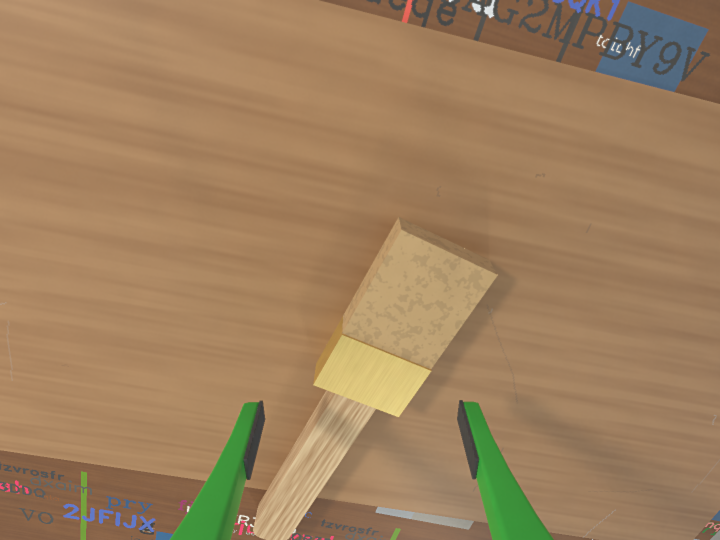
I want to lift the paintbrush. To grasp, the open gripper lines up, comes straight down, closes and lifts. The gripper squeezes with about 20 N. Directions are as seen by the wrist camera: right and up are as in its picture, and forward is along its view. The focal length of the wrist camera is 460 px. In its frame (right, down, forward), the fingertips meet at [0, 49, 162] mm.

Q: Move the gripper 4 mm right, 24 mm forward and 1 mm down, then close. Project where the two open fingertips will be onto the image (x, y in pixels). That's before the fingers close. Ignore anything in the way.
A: [285, 393] and [453, 392]

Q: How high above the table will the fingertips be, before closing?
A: 8 mm

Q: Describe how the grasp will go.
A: It's held firmly, and lifts cleanly.
